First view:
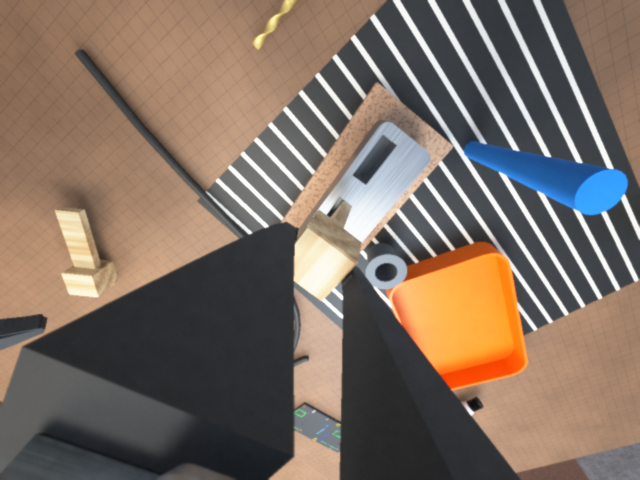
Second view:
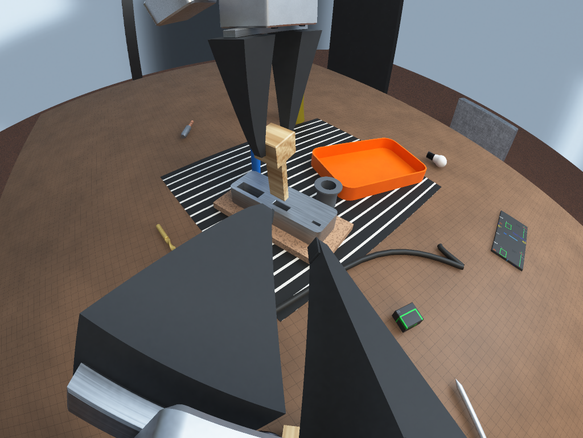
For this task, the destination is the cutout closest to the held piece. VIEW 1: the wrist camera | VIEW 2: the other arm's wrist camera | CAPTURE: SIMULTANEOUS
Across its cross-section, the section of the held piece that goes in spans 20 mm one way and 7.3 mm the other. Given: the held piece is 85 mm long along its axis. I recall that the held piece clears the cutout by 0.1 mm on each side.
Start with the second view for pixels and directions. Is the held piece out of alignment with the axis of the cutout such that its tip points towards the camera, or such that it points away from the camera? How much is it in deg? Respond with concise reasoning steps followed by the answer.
If it were straight, the held piece would be seen about 51° from end-on
It's seen about 41° from end-on
Its back end leans 51 - 41 = 10° towards the camera, so its tip points away from the camera
Answer: 10° away
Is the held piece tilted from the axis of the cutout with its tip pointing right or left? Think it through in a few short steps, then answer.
Tip at (279, 195)
50 mm back along its center line: (275, 162)
If it were straight, that would be at (280, 156)
The difference has a component of 4.2 px left
At about 1.01 px/mm, that's 4.2 / 1.01 = 4.2 mm
Its back end leans asin(4.2 / 50) = 5° that way, so its tip points right
Answer: Right
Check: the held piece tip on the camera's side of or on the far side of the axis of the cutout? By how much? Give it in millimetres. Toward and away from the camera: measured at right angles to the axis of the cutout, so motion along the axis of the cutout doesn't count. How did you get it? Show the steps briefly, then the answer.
The second view: tip at (279, 195), cutout at (281, 205)
The first view: tip at (340, 213), cutout at (335, 210)
Let g be the gap along the axis, d the offset away from the second view's camera, and s the offset to the right in the second view
s ≈ -2.5 mm
In the second view it looks 11.0 mm out along the axis: 0.75 g + 0.66 d = 11.0
In the first view it looks 3.0 mm across the axis (right is positive): 1.0 d - 0.06 s = 3.0
Solving: g = 12.2 mm, d = 2.8 mm
Answer: 2.8 mm to the far side
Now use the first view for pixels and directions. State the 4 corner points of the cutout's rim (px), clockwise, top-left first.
(339, 197), (347, 203), (332, 223), (324, 218)
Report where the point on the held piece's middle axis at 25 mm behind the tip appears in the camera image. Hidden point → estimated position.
(334, 224)
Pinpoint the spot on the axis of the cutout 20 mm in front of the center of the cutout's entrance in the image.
(336, 220)
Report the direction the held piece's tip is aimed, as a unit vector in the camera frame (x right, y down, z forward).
[0.20, -0.37, 0.91]
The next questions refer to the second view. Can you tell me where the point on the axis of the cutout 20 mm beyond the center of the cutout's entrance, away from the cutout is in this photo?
(281, 191)
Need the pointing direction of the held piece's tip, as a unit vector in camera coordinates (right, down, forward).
[0.03, 0.59, 0.81]
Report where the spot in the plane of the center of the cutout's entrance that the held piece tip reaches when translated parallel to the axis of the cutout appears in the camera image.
(279, 203)
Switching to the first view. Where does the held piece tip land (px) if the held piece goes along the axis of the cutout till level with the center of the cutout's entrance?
(339, 207)
